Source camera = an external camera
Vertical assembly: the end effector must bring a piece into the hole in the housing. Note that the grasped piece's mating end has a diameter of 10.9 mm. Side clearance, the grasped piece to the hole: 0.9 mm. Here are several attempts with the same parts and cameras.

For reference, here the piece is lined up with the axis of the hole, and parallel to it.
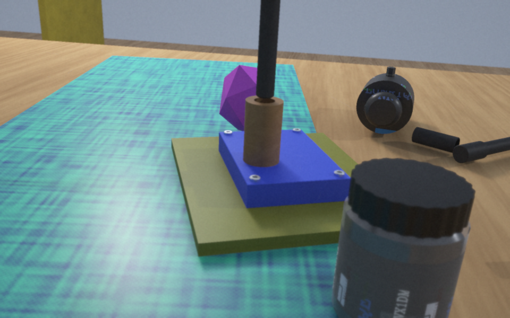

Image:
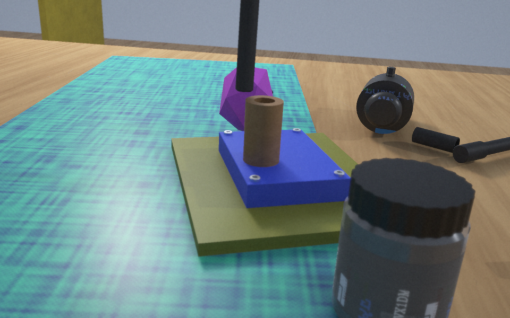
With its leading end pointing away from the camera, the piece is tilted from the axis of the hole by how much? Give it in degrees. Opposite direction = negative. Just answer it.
-5
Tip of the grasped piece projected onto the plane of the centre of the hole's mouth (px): (243, 96)
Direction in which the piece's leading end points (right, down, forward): [-0.07, 0.95, 0.29]

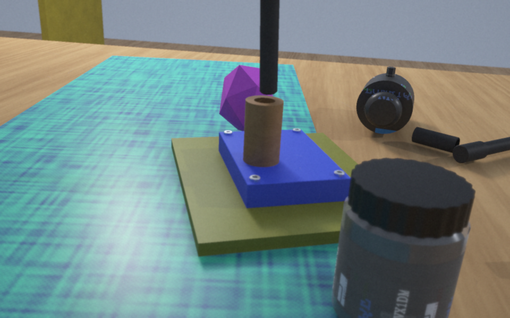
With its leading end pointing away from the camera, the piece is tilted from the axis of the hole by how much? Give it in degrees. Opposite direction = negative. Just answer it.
4
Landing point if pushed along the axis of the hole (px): (268, 97)
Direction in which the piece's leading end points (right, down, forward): [0.00, 0.90, 0.44]

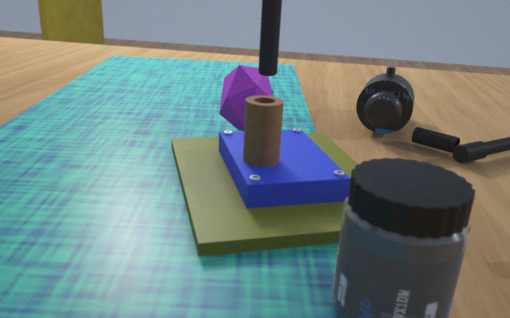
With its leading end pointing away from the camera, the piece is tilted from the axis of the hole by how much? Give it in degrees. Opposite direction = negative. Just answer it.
0
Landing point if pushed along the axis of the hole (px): (265, 100)
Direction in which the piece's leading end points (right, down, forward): [-0.05, 0.93, 0.37]

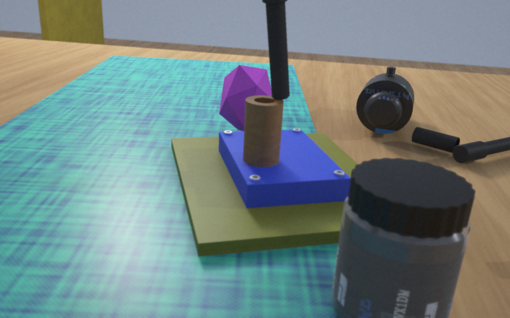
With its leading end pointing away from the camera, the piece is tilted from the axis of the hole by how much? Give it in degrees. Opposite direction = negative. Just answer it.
5
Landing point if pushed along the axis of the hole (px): (280, 98)
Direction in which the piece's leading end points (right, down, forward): [0.08, 0.89, 0.44]

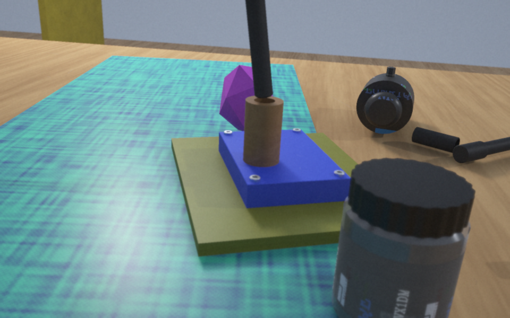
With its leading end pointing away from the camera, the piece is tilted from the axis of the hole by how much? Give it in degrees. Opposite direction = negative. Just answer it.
-2
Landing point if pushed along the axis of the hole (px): (263, 101)
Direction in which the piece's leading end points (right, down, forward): [0.10, 0.94, 0.34]

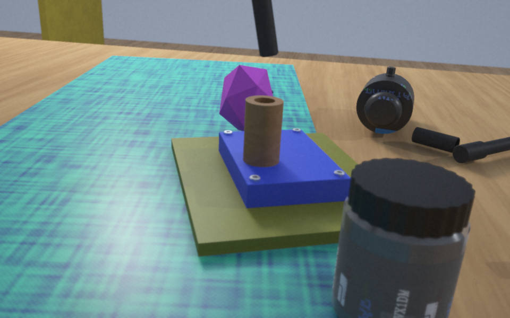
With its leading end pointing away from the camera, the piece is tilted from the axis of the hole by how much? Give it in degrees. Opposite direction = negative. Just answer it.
-4
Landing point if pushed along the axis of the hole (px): (266, 101)
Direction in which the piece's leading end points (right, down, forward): [0.15, 0.94, 0.31]

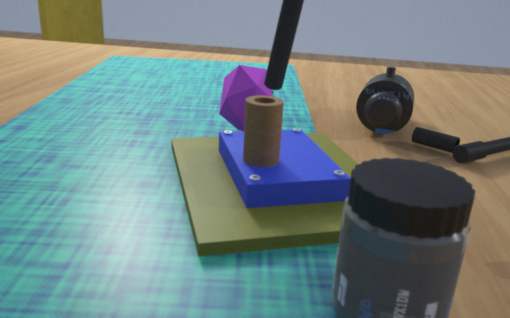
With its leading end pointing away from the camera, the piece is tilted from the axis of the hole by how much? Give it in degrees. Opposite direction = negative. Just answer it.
7
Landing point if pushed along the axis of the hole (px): (271, 101)
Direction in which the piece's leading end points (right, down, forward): [-0.20, 0.85, 0.49]
